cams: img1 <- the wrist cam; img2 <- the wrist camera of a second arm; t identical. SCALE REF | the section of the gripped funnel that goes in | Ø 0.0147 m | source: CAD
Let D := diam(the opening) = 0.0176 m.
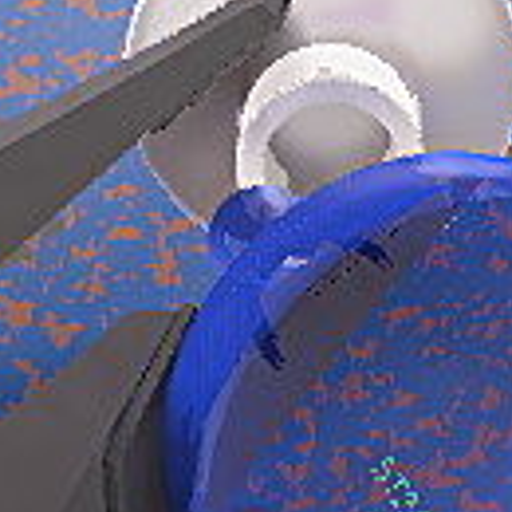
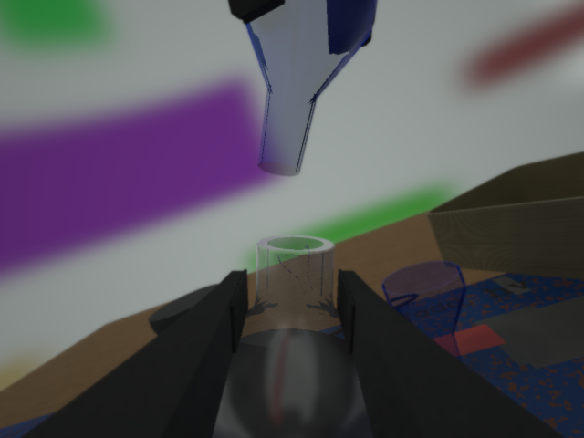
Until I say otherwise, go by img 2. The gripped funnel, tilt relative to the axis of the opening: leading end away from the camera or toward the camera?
Toward

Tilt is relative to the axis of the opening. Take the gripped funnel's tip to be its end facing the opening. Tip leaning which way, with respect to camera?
Toward the camera.

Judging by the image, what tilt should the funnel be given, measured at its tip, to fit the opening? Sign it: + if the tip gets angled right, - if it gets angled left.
8°

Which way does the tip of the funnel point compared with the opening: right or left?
Left

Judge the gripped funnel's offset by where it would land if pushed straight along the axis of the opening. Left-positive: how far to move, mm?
-5.4 mm

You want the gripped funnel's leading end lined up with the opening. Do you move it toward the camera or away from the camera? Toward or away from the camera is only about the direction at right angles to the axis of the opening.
Away

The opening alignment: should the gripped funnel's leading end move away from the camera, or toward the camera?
Away
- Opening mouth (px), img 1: (331, 168)
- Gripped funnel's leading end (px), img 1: (260, 236)
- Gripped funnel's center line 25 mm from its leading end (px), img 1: (332, 312)
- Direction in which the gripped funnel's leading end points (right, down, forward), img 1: [-0.39, -0.17, 0.90]
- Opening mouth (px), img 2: (295, 242)
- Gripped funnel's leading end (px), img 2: (278, 169)
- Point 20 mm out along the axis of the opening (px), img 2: (297, 178)
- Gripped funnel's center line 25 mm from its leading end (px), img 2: (293, 87)
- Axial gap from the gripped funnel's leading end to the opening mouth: 22.3 mm
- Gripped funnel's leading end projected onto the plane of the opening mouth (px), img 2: (277, 247)
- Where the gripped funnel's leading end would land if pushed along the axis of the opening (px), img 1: (266, 170)
